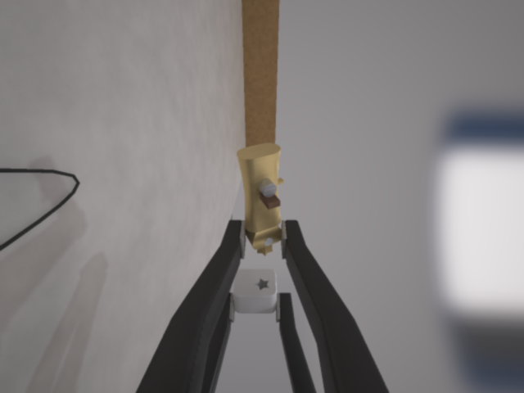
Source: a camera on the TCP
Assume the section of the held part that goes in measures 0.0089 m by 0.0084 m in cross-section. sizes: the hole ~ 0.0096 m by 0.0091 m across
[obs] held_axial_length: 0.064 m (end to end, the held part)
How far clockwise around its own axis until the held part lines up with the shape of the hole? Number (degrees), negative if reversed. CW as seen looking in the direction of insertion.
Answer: 24
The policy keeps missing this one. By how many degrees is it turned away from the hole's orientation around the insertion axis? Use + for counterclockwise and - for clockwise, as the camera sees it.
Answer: 24°
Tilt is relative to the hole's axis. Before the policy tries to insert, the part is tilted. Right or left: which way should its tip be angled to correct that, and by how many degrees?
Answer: Left, 3 degrees
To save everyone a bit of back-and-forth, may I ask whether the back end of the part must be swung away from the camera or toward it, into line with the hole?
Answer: Away
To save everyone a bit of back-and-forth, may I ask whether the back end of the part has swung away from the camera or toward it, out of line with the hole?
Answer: Toward
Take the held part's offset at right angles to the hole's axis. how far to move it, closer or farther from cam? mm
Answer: closer, 2.1 mm
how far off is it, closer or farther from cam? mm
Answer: farther, 2.1 mm
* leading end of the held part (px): (264, 250)
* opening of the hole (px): (262, 284)
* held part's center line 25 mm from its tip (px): (262, 217)
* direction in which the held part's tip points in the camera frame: [0.05, 0.81, 0.59]
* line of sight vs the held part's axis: 43°
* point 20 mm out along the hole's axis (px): (262, 260)
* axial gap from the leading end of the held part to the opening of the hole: 25.8 mm
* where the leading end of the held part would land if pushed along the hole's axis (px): (264, 281)
